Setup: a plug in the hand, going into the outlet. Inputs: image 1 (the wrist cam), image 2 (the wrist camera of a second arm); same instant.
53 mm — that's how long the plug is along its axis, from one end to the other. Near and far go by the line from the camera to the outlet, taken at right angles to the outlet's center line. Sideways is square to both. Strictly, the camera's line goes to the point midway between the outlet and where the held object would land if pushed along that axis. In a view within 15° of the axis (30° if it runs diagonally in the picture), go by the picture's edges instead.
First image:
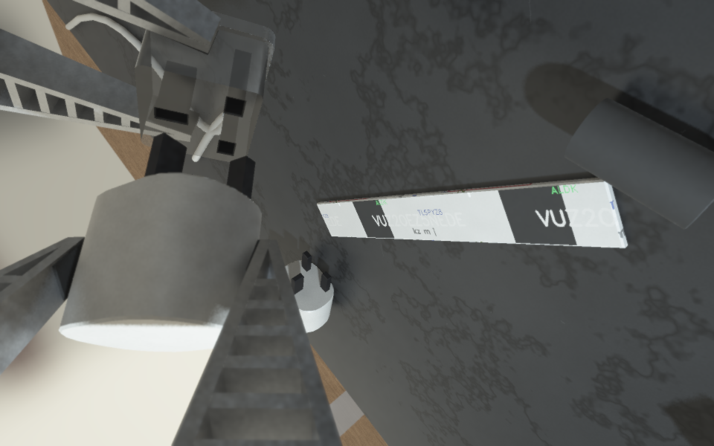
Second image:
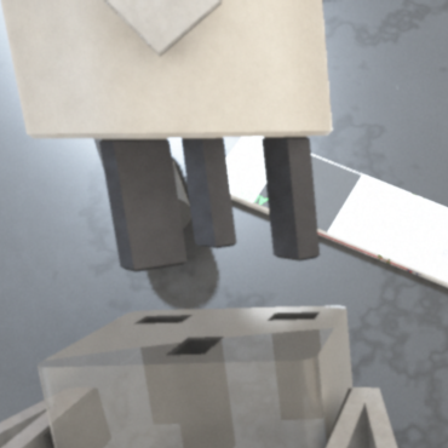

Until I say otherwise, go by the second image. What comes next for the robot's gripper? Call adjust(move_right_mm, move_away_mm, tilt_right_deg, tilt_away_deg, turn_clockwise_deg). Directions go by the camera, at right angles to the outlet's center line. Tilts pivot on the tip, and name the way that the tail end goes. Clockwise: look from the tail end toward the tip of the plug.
adjust(0.1, 0.0, 0, 0, -41)
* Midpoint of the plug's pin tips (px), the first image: (191, 154)
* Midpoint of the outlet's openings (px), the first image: (197, 122)
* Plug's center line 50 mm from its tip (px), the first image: (158, 326)
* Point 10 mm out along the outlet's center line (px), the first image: (192, 149)
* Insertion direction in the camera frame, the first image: [0.01, -0.90, 0.43]
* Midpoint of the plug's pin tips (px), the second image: (201, 260)
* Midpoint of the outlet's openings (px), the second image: (211, 332)
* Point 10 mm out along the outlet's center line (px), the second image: (203, 270)
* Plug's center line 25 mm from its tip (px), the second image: (178, 87)
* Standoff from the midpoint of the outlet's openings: 11.6 mm
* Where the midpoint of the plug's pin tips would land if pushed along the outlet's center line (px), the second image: (211, 332)
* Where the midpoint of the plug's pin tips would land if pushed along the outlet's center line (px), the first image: (197, 121)
